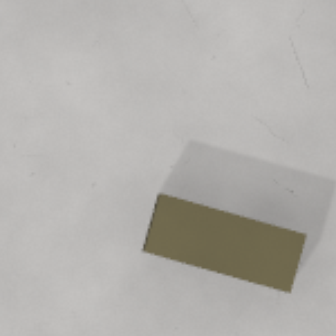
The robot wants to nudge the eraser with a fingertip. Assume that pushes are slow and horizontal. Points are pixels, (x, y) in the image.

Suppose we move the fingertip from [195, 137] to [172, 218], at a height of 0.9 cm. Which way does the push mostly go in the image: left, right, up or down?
down

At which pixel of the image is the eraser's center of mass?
[223, 243]

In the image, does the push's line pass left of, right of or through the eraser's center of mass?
Left of it

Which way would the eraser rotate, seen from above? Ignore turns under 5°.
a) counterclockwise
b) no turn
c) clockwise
a
